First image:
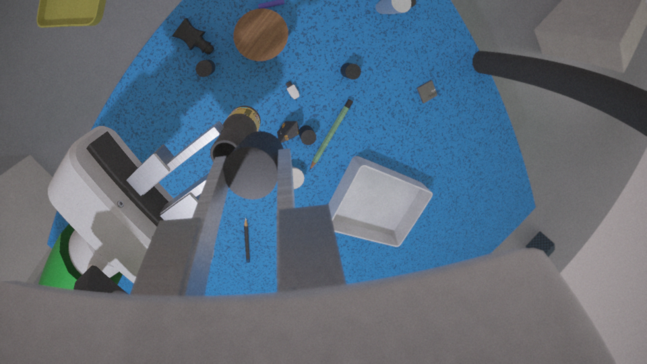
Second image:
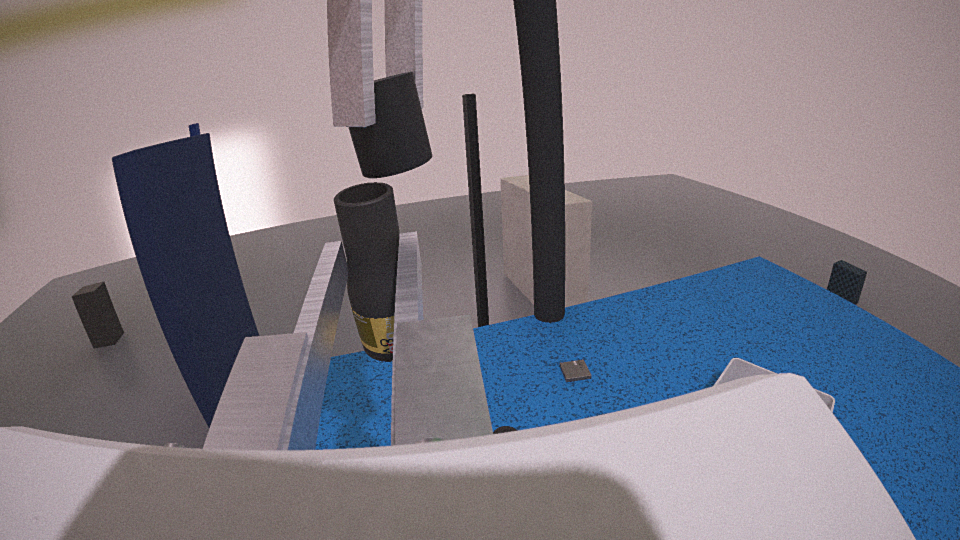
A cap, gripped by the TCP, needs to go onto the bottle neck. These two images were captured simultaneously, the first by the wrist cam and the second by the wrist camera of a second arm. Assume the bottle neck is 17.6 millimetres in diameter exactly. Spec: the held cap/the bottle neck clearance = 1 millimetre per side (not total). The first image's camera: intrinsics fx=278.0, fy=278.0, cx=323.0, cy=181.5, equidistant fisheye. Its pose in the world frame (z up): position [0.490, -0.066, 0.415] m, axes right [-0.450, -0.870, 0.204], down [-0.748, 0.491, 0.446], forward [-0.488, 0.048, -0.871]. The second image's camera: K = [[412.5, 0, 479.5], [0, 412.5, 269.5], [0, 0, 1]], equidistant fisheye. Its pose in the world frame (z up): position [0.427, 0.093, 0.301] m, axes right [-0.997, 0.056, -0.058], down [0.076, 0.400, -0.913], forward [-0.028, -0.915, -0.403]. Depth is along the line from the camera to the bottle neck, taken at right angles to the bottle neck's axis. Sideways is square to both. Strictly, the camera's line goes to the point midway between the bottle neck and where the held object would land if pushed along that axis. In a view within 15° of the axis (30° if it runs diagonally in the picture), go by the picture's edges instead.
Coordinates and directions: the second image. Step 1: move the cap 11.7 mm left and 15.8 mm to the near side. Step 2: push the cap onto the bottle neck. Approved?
No. Tilt the cap's back end 7° right and 3° to the near side, pivoting on its leading end. Then make that move, and push it straight on.

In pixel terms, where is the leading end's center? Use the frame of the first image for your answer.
[261, 153]

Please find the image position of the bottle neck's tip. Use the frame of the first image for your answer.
[225, 155]

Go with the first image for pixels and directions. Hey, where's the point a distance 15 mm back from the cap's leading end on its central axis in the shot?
[255, 163]

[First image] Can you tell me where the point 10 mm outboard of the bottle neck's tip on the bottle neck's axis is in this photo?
[220, 163]

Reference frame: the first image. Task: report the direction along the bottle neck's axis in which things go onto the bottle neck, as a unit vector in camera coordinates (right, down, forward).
[-0.07, -0.52, 0.85]

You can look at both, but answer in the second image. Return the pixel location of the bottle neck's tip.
[362, 192]

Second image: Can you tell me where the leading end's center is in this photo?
[397, 164]

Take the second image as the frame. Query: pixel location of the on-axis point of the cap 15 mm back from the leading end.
[385, 120]

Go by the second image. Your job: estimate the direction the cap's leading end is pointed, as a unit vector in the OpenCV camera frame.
[0.18, 0.84, 0.51]

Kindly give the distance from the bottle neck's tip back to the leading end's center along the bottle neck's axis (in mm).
1.8

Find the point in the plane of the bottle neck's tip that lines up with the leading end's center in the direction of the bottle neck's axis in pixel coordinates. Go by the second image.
[398, 170]

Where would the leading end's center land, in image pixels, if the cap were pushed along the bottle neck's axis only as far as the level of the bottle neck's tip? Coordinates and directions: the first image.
[261, 152]
